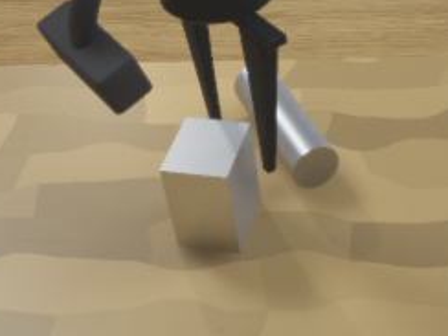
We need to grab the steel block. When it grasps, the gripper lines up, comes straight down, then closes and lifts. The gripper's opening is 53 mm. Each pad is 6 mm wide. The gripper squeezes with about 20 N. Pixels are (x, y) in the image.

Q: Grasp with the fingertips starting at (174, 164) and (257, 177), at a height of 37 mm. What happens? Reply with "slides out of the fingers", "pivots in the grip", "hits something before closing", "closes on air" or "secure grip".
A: secure grip
